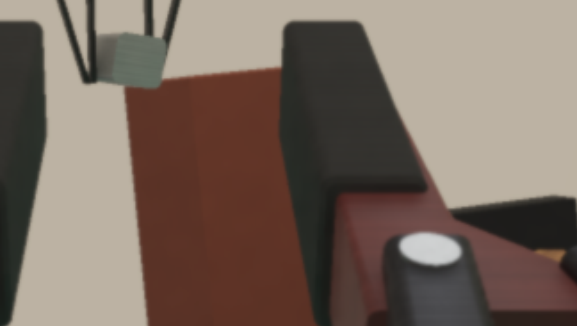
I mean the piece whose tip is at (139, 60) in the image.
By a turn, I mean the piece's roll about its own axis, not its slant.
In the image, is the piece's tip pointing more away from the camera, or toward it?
toward
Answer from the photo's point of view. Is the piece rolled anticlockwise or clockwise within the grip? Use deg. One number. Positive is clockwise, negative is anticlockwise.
11
